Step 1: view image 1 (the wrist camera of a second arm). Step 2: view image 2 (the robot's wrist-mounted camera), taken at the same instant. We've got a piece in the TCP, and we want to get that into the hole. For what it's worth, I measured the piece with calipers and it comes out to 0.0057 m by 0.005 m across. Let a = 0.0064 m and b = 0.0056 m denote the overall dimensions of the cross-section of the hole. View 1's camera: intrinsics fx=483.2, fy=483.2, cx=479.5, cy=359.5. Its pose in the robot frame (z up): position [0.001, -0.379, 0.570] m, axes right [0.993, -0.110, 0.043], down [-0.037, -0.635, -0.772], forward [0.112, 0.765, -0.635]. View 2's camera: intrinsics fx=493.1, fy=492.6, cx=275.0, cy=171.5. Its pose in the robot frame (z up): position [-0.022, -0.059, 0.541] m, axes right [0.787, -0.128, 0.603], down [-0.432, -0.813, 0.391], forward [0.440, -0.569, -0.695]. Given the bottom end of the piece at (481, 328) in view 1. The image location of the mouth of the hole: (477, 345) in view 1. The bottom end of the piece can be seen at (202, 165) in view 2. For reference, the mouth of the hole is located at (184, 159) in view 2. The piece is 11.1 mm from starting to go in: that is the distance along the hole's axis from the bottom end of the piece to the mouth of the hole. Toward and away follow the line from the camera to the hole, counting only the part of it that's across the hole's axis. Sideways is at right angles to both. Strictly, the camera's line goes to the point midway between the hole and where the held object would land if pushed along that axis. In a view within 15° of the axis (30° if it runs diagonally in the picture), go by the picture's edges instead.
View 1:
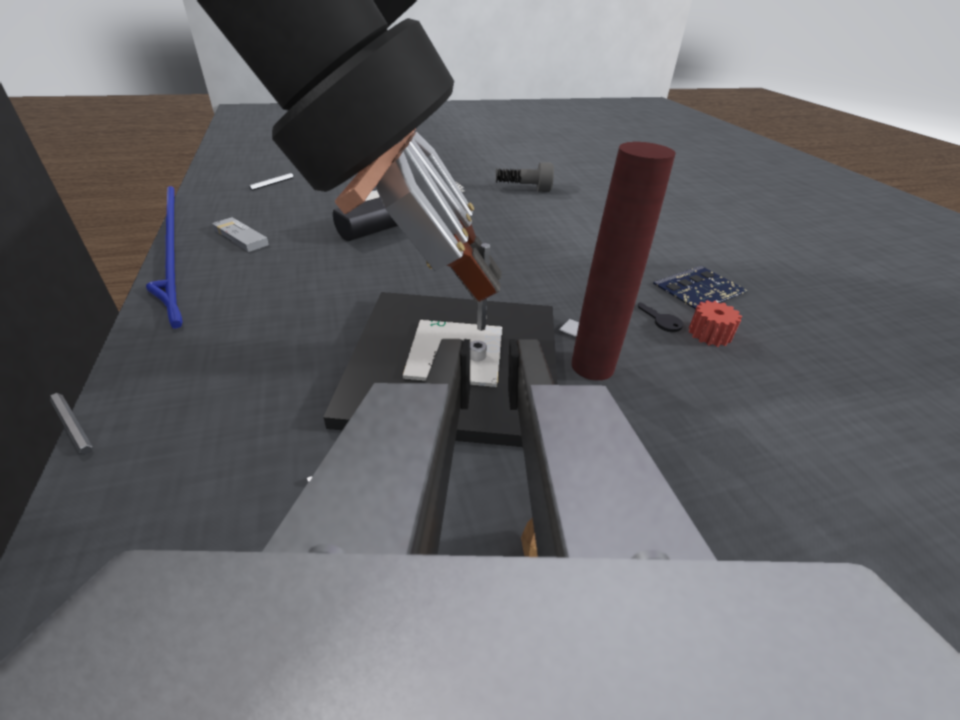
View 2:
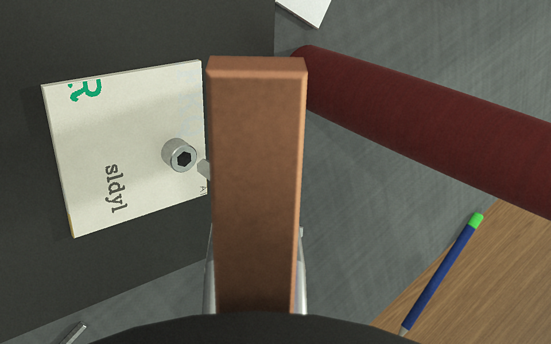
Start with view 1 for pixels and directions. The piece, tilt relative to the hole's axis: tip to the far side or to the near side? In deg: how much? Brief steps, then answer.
Tip at (481, 328)
50 mm back along its center line: (485, 249)
If it were straight, that would be at (485, 250)
The difference has a component of 1.0 px to the far side
At about 0.88 px/mm, that's 1.0 / 0.88 = 1.1 mm
Its rear end leans asin(1.1 / 50) = 1° that way, so its tip points to the near side
So: 1 degree to the near side
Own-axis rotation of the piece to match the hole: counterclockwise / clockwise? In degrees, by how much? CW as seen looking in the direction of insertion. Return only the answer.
0 degrees
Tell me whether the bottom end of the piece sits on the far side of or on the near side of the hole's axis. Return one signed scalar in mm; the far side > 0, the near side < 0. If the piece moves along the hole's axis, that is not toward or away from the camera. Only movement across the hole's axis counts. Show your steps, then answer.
View 1: tip at (481, 328), hole at (477, 345)
View 2: tip at (202, 165), hole at (184, 159)
Let g be the gap along the axis, d the offset away from view 1's camera, and s the offset to the right in view 1
s ≈ 1.5 mm
In view 1 it looks 9.9 mm out along the axis: 0.79 g + 0.61 d = 9.9
In view 2 it looks 6.3 mm out along the axis: 0.6 g - 0.63 d + 0.5 s = 6.3
Solving: g = 11.1 mm, d = 1.8 mm
So: 1.8
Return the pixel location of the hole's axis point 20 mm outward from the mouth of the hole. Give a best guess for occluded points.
(479, 317)
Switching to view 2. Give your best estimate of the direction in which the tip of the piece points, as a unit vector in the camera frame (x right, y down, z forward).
[-0.60, -0.37, 0.71]
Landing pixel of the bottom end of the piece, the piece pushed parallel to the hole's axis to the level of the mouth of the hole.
(187, 153)
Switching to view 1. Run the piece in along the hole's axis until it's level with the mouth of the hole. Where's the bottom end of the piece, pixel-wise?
(480, 343)
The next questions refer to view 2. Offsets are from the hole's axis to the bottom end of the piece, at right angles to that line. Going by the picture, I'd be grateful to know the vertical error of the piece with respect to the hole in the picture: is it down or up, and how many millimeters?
Up, 2.2 mm
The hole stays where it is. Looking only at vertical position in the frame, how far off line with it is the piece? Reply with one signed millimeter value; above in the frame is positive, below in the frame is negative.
+2.2 mm
